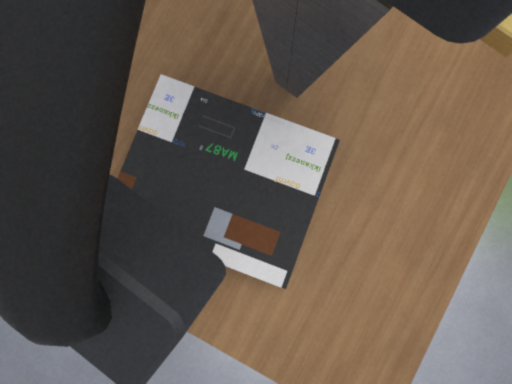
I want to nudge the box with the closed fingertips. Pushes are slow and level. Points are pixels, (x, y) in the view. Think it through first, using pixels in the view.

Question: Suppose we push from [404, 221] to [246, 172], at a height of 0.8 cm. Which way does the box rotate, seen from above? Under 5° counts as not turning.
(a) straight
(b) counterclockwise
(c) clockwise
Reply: Center of mass: [223, 181]
Looking along the push, its line passes 0.8 cm right of the center of mass.
Pushing on the right turns it counterclockwise.
Answer: b
